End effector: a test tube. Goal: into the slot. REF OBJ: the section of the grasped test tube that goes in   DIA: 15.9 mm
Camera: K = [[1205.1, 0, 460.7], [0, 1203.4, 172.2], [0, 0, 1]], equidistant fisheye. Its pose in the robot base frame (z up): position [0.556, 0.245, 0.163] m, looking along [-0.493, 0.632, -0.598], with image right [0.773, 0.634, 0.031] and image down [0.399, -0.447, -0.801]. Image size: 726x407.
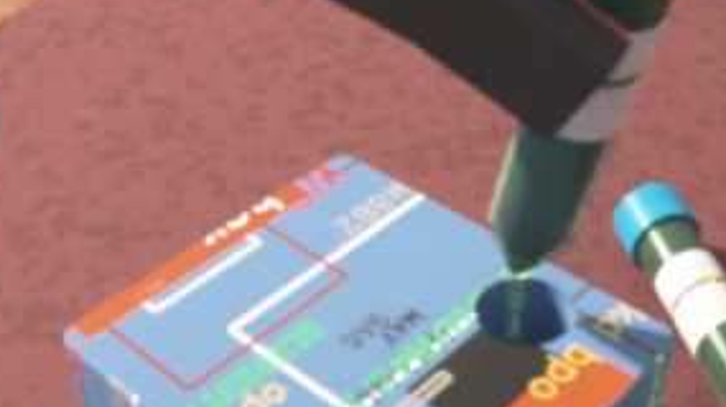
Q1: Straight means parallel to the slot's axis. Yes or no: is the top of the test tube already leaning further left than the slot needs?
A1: no

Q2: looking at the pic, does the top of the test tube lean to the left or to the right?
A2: right

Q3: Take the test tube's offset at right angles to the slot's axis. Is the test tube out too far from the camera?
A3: Yes

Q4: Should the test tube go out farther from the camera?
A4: No

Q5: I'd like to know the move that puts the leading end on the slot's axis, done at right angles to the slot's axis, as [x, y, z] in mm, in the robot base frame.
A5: [3.5, -1.4, 0.0]

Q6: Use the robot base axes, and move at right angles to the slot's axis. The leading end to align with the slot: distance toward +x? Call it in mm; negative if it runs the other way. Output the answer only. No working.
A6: 3.5

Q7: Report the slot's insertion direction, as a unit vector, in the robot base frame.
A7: [0.00, 0.00, -1.00]

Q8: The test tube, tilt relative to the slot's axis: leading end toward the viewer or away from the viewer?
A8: away

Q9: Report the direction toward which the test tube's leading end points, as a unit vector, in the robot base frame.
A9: [-0.27, 0.13, -0.95]

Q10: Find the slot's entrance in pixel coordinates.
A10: (524, 310)

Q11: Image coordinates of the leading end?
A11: (516, 266)

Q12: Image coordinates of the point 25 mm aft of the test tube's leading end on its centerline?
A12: (545, 187)

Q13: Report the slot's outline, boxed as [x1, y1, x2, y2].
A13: [474, 277, 574, 346]

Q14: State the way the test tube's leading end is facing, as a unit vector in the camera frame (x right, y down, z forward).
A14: [-0.16, 0.60, 0.79]

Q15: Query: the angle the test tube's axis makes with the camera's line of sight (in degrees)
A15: 35

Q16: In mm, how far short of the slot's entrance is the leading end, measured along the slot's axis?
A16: 8.2 mm

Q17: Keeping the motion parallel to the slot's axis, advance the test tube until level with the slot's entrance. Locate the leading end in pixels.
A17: (514, 299)
